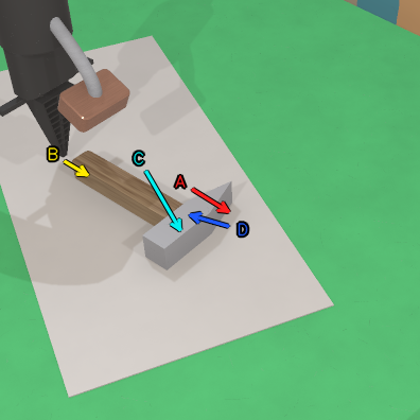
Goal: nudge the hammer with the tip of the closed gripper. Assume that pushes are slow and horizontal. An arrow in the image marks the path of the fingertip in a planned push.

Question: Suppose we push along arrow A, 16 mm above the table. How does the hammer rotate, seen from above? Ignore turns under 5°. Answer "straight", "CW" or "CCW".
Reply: CW
